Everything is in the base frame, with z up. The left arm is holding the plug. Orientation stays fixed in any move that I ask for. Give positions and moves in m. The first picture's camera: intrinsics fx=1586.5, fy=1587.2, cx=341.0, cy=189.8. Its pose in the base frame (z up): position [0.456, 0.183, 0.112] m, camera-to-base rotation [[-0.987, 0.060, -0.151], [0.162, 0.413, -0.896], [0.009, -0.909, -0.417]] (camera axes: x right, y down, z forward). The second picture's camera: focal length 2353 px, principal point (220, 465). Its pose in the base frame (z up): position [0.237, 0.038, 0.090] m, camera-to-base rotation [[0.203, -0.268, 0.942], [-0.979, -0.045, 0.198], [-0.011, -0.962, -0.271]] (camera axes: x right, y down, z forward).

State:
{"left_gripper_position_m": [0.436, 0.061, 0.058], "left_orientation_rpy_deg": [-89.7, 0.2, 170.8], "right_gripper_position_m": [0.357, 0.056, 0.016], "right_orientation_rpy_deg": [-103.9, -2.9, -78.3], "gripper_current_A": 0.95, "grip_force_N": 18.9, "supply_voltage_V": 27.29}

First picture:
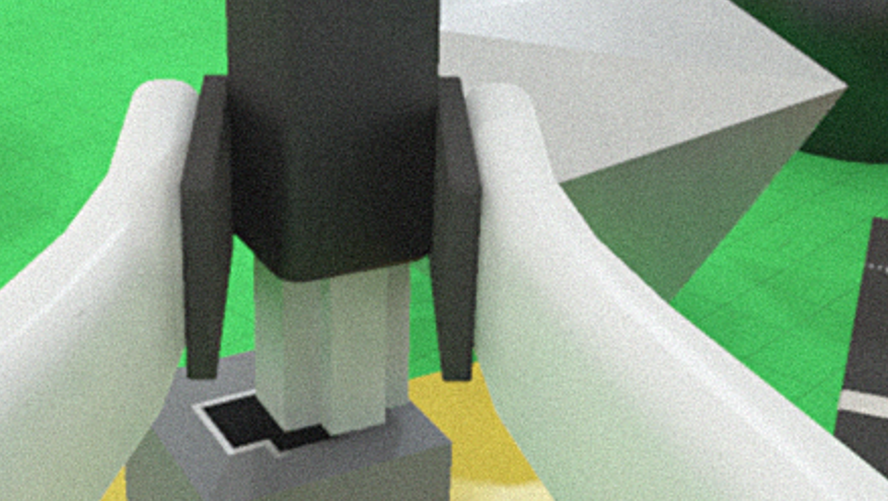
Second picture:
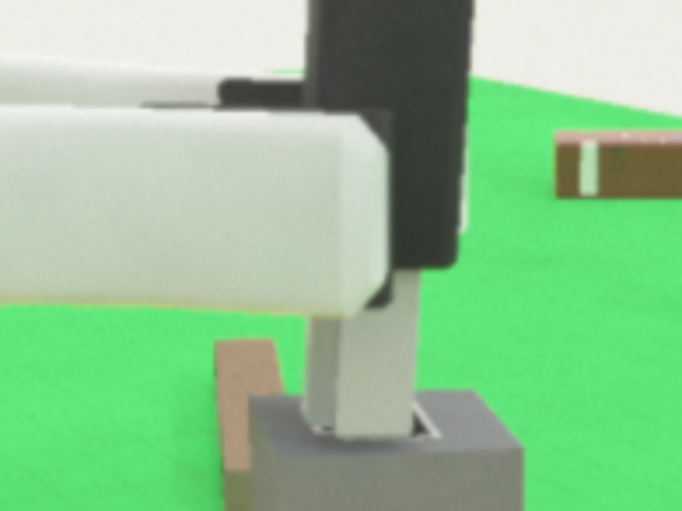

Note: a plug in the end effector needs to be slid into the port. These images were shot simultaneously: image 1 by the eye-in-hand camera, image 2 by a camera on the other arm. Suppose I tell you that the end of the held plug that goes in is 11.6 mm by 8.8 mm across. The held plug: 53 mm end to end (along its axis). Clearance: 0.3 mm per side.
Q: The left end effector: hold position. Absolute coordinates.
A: [0.436, 0.061, 0.058]
